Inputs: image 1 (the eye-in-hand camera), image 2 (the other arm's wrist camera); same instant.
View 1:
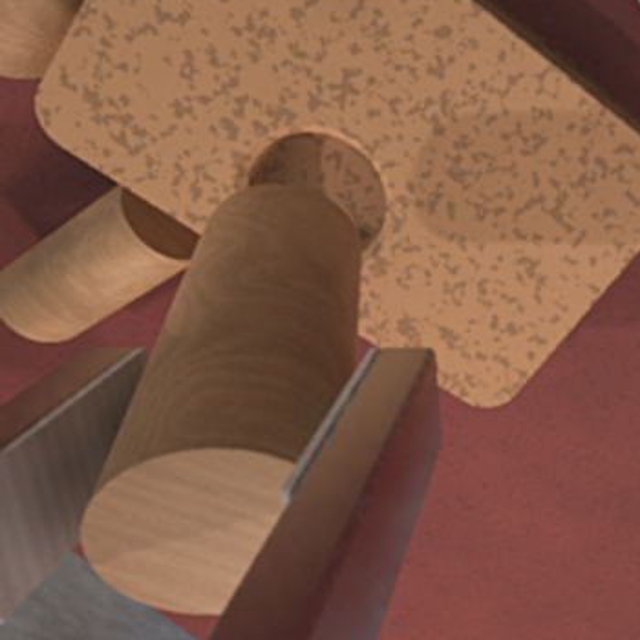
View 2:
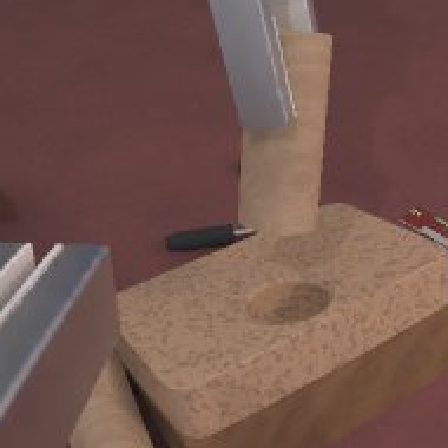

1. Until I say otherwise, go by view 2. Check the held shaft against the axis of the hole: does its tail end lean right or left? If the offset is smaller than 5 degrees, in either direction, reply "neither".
right
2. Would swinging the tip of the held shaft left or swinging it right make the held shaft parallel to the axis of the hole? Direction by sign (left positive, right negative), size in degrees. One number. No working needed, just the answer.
-13
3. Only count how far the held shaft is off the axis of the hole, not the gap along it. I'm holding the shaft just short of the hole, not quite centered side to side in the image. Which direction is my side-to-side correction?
Leftward.
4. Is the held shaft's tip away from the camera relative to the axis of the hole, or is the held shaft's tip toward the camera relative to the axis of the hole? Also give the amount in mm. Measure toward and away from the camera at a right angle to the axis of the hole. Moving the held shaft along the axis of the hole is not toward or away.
2.5 mm away
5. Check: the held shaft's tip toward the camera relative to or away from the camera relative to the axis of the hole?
away
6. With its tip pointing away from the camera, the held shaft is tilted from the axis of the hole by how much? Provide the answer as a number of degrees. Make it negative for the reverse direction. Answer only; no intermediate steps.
-5
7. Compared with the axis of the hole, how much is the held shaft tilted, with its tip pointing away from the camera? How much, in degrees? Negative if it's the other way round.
-5
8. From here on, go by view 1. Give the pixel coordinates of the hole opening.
(315, 202)
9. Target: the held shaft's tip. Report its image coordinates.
(284, 251)
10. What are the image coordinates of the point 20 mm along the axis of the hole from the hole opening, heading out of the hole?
(287, 229)
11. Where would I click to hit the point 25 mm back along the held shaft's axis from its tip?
(267, 325)
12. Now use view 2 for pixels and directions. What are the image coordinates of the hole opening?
(287, 298)
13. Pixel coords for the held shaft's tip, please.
(277, 221)
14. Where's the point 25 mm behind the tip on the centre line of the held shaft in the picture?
(281, 155)
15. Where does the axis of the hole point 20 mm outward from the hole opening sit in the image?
(278, 253)
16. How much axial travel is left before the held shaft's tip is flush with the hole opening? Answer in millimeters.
31.6 mm
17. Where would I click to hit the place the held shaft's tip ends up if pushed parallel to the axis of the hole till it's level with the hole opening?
(291, 294)
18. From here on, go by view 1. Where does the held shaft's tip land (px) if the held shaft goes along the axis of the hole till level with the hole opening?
(328, 204)
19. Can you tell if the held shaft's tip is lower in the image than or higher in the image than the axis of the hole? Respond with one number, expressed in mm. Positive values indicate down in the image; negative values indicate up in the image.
0.5
